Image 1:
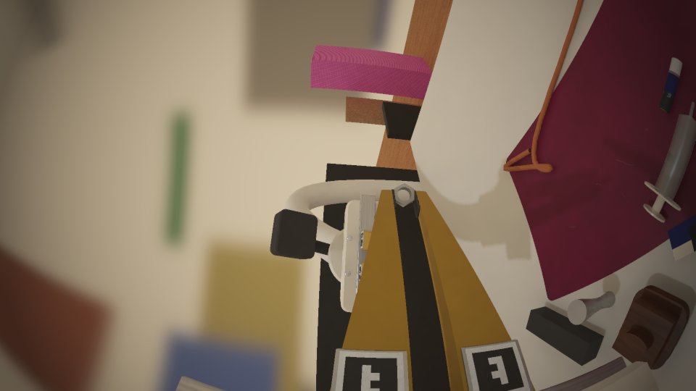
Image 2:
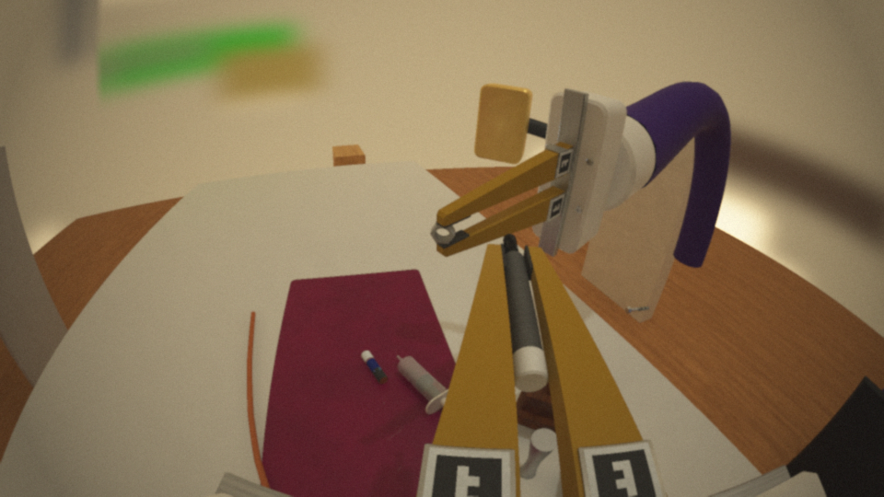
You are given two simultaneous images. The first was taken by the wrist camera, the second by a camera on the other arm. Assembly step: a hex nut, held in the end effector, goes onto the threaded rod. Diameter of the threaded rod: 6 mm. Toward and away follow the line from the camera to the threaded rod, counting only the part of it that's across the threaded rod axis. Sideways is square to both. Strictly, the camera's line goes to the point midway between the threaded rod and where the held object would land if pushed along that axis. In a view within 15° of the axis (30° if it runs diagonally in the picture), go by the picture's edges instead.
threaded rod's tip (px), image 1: (397, 255)
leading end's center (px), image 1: (403, 196)
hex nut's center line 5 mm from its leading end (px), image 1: (404, 194)
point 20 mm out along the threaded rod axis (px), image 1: (408, 255)
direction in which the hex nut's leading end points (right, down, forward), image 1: [0.05, 0.23, 0.97]
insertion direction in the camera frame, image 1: [-0.05, 0.25, 0.97]
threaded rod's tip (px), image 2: (509, 239)
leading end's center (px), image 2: (442, 235)
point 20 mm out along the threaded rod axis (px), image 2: (505, 220)
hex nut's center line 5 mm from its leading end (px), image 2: (443, 229)
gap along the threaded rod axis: 2.8 mm
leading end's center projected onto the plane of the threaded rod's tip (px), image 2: (441, 238)
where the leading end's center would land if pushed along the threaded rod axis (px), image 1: (401, 197)

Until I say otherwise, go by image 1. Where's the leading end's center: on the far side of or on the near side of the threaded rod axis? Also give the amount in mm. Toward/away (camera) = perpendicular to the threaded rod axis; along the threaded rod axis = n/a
far side, 15.7 mm

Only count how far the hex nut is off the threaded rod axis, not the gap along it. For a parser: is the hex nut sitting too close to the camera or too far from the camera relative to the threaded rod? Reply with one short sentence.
It is too far from the camera.

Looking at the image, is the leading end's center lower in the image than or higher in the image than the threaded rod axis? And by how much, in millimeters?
higher, 25.3 mm

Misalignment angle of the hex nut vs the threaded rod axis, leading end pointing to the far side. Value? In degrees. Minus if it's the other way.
+5.8
